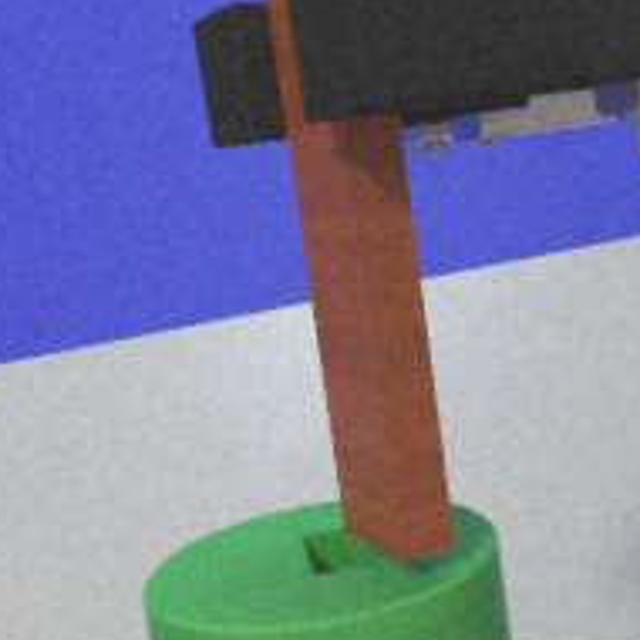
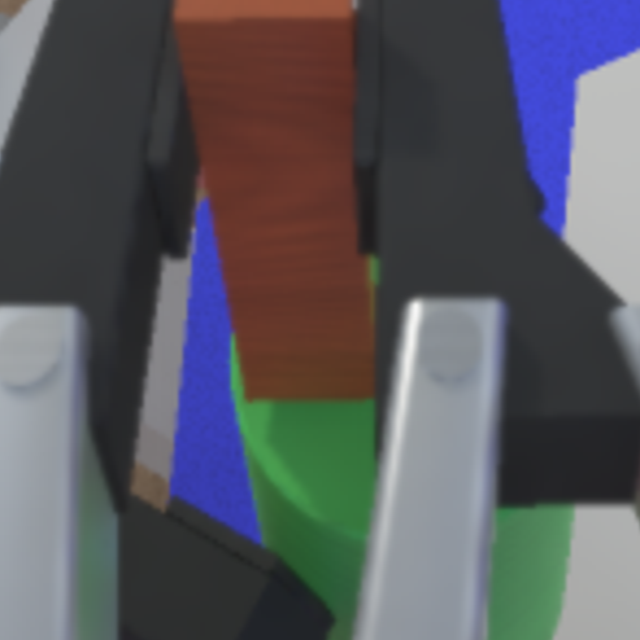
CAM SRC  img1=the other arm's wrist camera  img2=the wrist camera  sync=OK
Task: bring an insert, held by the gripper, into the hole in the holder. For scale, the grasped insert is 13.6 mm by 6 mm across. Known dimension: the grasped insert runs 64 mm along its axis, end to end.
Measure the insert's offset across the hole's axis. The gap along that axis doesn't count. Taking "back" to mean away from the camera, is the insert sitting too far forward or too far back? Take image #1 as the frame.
too far forward

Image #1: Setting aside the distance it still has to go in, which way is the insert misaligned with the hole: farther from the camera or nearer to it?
Nearer

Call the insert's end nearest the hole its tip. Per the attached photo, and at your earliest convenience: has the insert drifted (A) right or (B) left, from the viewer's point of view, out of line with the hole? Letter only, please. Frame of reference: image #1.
A

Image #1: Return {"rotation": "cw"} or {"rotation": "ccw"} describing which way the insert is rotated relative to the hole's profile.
{"rotation": "ccw"}

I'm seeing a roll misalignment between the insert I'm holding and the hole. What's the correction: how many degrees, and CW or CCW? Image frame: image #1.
17° CW

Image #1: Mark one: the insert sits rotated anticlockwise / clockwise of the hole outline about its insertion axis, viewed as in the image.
anticlockwise
